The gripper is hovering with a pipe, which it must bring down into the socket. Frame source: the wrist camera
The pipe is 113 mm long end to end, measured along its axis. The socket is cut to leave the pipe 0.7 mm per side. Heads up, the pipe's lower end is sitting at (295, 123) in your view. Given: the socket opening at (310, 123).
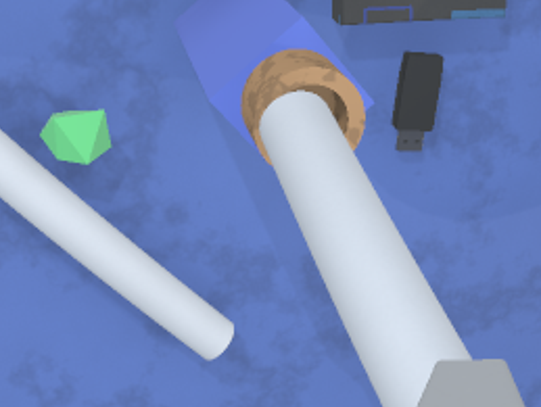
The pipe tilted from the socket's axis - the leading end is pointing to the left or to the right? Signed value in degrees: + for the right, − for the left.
-1
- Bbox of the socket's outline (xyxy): [271, 84, 348, 160]
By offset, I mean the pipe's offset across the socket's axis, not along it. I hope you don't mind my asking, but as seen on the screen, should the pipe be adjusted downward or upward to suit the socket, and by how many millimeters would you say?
Downward, 1.1 mm
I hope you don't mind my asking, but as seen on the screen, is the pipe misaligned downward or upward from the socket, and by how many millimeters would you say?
Upward, 1.1 mm
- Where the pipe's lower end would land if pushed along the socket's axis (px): (293, 120)
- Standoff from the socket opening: 1.7 mm
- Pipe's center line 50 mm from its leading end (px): (382, 296)
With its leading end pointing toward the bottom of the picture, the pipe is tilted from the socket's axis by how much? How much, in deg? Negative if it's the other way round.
-13
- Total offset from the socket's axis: 3.4 mm
